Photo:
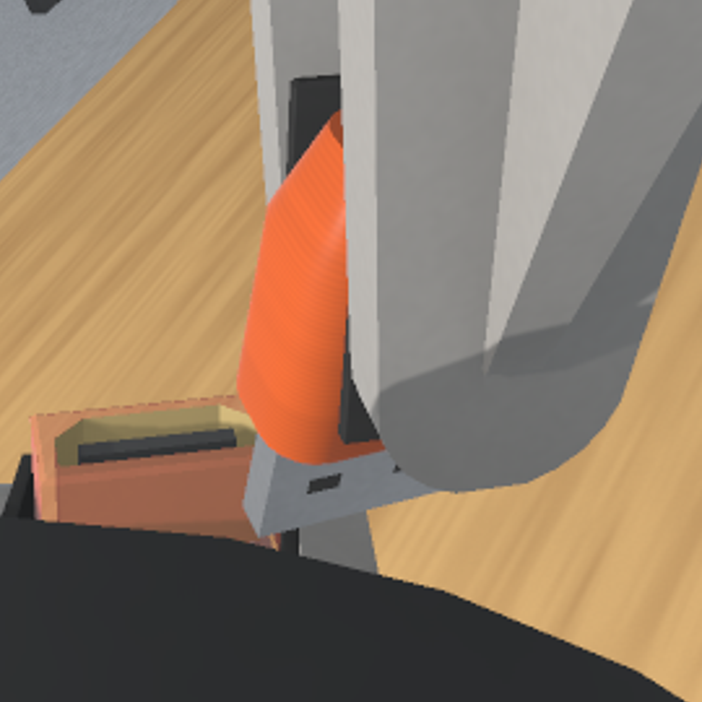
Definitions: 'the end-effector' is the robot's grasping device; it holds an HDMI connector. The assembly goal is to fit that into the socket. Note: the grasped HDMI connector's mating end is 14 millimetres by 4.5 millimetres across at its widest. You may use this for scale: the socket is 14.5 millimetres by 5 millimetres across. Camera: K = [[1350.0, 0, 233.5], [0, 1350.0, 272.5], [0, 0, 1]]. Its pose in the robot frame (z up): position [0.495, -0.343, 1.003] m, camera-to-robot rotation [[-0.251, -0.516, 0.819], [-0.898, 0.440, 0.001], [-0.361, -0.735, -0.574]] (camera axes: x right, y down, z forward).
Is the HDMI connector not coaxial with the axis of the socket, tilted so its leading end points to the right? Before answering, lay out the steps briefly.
Leading end at (341, 489)
10 mm back along its center line: (369, 385)
If it were straight, that would be at (353, 366)
The difference has a component of 14.9 px to the right
At about 16.13 px/mm, that's 14.9 / 16.13 = 0.9 mm
Its rear end leans asin(0.9 / 10) = 5° that way, so its leading end points to the left
Answer: No

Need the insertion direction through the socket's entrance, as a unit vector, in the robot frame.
[0.00, 0.41, -0.91]

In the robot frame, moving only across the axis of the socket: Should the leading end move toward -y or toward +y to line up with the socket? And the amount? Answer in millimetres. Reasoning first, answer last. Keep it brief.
Move to the right ≈ -12.7 mm, along [-0.29, -0.87, -0.39]
Move further from the camera ≈ 5.8 mm, along [0.96, -0.27, -0.12]
y: -12.7 × -0.87 + 5.8 × -0.27 = 9.5 mm
Answer: 9.5 mm +y

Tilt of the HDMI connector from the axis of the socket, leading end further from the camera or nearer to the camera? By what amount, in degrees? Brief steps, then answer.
If it were straight, the HDMI connector would be seen about 50° from end-on
It's seen about 41° from end-on
Its rear end leans 50 - 41 = 9° nearer to the camera, so its leading end points further from the camera
Answer: 9° further

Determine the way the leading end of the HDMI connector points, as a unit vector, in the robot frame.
[0.18, 0.44, -0.88]

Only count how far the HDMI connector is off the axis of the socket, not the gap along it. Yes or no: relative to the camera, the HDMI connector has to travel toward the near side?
No

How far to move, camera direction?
5.8 mm away from the camera.

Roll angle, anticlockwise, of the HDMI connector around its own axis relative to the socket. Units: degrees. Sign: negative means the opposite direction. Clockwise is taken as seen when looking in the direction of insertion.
11

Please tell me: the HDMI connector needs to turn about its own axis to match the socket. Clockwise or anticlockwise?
Clockwise
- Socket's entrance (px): (158, 433)
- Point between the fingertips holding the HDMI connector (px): (417, 359)
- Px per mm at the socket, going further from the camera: 8.9
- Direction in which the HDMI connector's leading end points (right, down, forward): [-0.12, 0.75, 0.65]
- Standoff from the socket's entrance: 0.8 mm
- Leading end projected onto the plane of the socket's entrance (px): (340, 498)
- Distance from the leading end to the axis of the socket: 14.0 mm
